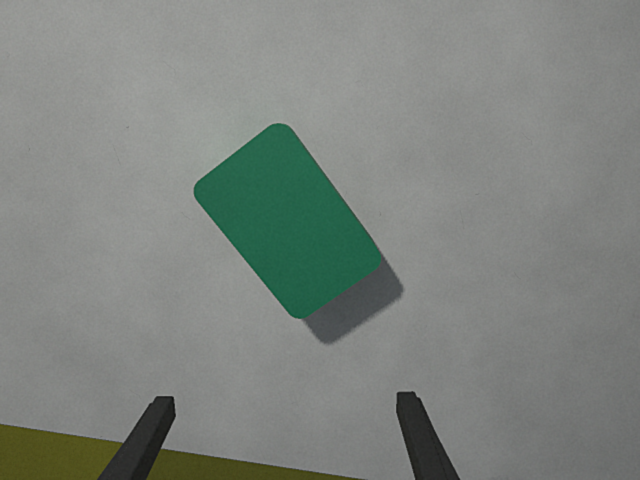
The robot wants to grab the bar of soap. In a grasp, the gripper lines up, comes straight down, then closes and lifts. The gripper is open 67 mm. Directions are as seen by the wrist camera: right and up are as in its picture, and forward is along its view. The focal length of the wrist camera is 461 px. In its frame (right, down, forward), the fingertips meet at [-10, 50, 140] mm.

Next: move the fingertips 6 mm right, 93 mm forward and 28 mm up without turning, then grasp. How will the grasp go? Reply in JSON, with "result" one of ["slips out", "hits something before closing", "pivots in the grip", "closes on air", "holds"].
{"result": "slips out"}

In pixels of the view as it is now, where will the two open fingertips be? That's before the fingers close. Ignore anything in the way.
[245, 285] and [378, 282]

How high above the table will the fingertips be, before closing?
10 mm

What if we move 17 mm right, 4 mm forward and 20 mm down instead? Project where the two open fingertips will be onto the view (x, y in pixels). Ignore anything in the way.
[233, 464] and [447, 459]

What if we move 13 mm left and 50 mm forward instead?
[182, 362] and [344, 359]
